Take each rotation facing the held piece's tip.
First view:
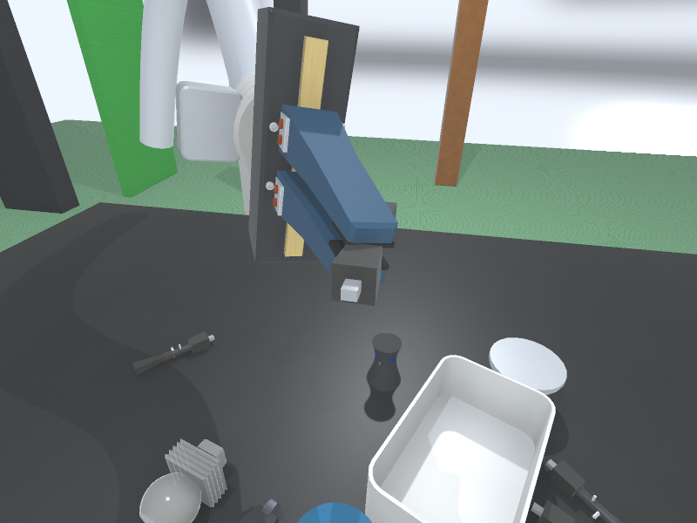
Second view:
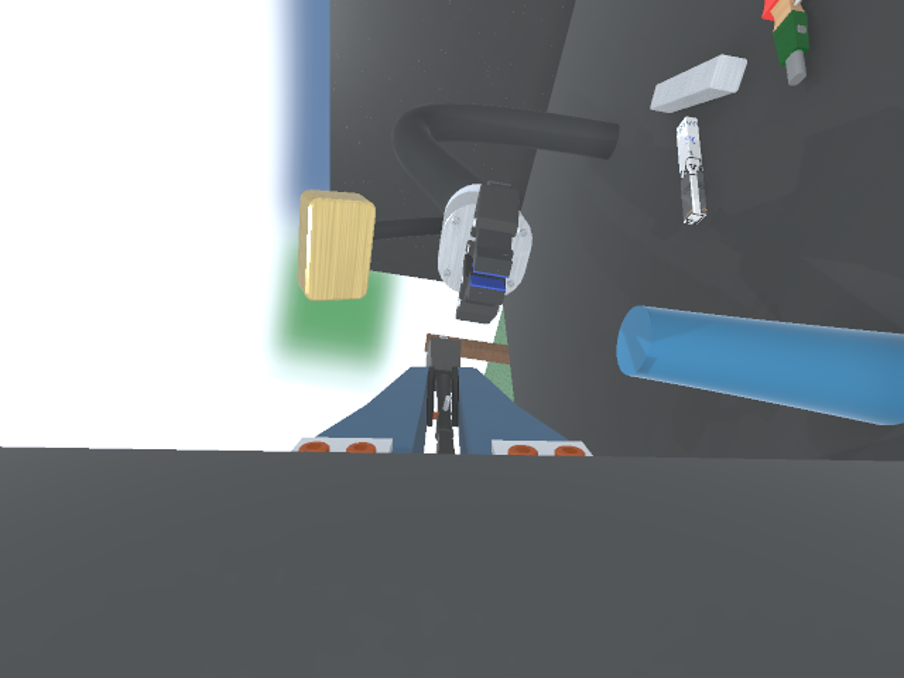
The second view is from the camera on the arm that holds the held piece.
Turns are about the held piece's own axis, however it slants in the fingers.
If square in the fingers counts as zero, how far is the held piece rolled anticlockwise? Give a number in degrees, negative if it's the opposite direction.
9
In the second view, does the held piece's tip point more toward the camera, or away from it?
Away
